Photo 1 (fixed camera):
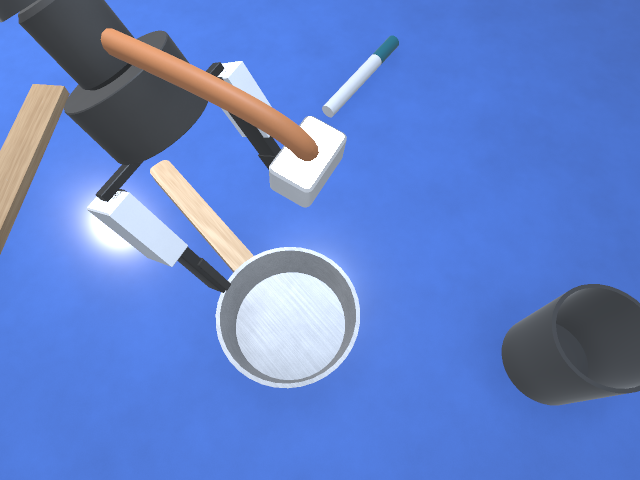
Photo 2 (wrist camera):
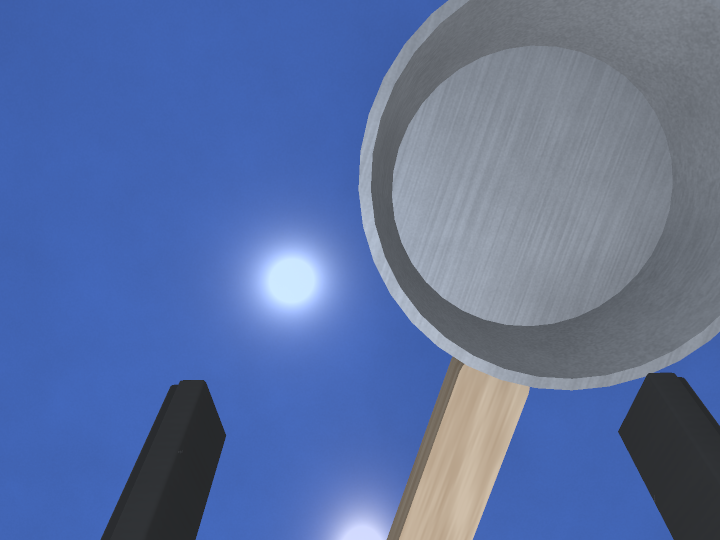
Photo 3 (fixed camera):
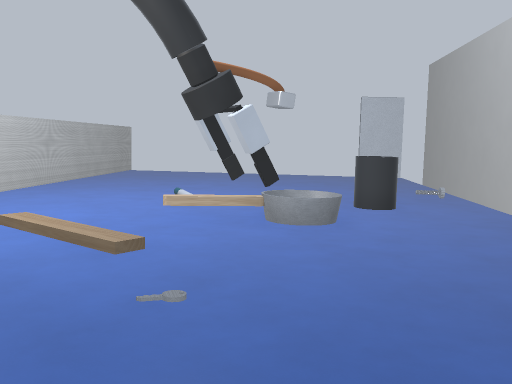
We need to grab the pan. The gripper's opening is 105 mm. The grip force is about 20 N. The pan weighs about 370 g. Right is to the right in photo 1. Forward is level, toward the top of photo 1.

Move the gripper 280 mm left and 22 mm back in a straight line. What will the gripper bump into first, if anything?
Nothing
